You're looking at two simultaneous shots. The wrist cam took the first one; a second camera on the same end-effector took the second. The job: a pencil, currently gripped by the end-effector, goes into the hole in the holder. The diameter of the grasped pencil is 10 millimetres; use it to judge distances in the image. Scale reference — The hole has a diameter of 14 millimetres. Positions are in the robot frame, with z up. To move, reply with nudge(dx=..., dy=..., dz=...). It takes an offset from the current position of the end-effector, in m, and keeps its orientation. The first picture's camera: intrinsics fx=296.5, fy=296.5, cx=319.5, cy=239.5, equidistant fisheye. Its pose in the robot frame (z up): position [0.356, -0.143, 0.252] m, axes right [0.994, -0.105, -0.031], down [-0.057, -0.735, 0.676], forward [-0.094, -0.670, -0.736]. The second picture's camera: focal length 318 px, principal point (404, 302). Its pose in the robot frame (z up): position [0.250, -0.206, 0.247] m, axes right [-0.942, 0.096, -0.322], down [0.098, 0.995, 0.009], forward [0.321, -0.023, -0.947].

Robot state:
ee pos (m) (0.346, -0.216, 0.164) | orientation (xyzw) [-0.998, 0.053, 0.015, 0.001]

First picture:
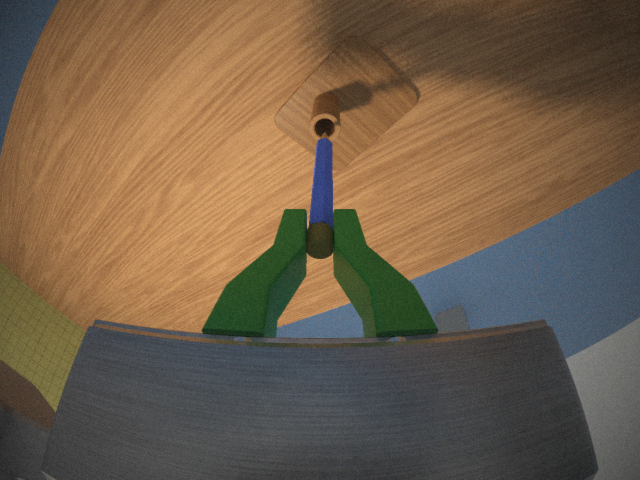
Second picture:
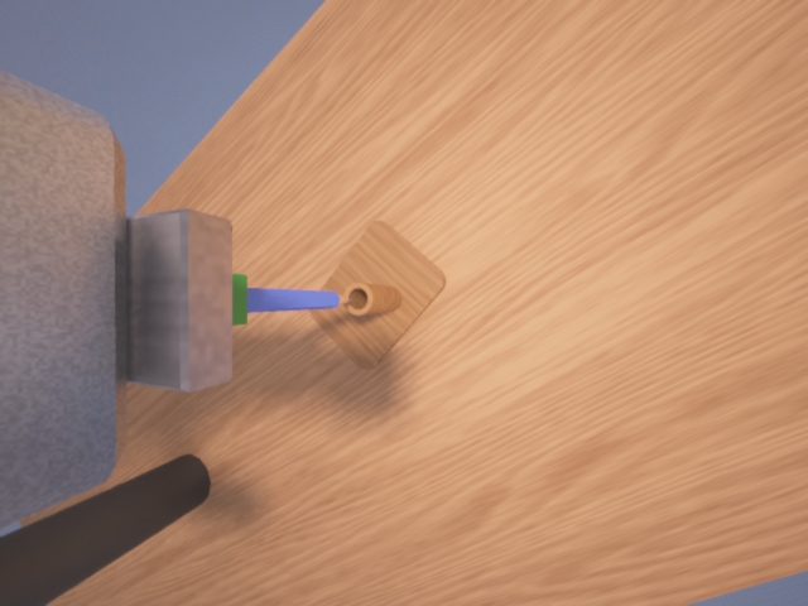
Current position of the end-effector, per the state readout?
(0.346, -0.216, 0.164)
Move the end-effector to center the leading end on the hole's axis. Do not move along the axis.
nudge(dx=0.000, dy=-0.001, dz=0.000)
